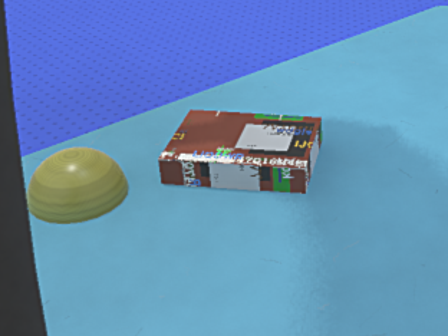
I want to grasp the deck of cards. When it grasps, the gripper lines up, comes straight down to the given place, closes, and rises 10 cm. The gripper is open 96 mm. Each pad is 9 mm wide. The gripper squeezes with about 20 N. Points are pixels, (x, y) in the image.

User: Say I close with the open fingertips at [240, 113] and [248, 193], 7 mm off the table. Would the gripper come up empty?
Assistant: No.
